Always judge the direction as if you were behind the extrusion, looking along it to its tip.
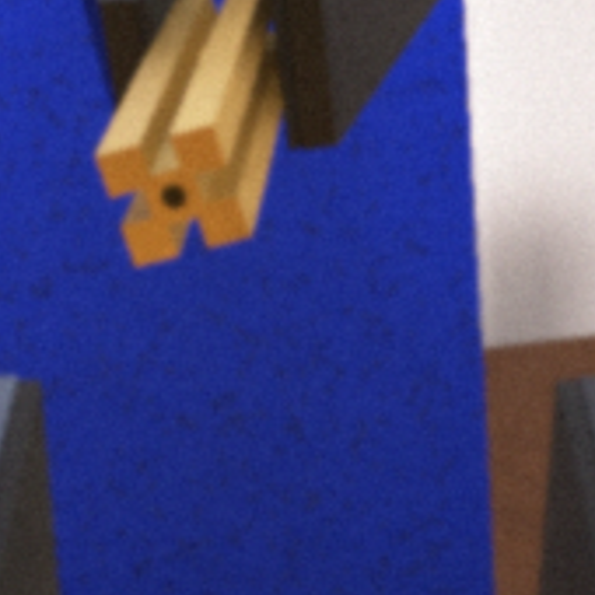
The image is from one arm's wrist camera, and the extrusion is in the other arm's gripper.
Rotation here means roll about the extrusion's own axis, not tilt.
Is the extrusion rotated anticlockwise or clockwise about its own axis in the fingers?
clockwise
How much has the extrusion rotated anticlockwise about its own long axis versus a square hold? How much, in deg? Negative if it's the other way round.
-12
